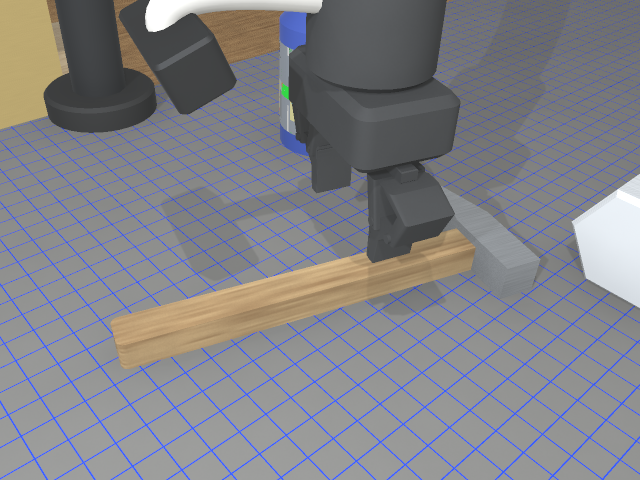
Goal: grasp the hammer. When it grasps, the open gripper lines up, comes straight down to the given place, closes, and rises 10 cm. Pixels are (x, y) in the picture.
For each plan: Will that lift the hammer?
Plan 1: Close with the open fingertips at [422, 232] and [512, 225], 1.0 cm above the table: Yes
